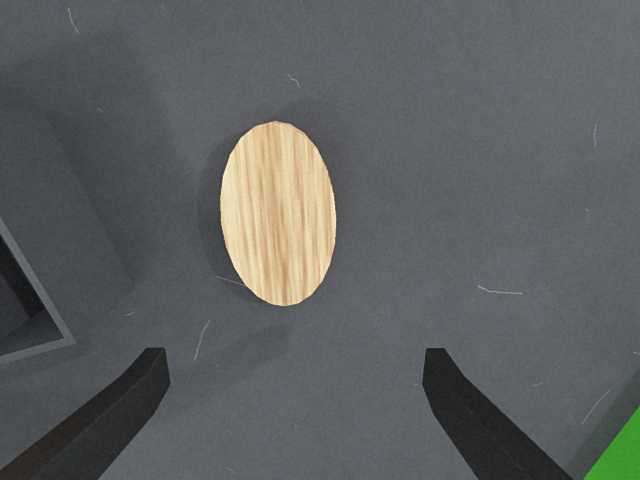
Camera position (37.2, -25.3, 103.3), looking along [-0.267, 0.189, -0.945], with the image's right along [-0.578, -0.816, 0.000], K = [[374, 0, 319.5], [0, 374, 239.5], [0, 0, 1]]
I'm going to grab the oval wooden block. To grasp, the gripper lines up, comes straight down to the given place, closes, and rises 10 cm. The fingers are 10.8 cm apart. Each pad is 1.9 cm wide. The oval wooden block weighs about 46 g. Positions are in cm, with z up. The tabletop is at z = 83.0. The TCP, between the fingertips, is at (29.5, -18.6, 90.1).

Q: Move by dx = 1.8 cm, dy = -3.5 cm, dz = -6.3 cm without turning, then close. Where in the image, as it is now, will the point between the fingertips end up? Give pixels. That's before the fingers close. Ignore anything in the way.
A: (334, 239)

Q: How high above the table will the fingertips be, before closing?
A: 0.8 cm

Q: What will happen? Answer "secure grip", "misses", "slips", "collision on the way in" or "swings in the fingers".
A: collision on the way in

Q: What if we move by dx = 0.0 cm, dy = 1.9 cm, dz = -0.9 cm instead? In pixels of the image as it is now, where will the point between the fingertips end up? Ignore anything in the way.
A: (264, 373)

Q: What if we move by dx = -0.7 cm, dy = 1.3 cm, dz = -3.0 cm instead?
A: (286, 350)

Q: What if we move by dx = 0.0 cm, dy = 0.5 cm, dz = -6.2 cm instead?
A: (295, 302)

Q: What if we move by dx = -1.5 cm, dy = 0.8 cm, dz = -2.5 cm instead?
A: (304, 363)

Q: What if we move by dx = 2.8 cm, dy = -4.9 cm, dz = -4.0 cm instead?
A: (349, 223)

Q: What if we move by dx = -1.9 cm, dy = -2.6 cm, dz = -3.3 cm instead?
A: (363, 325)

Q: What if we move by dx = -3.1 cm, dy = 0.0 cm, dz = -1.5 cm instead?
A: (335, 390)
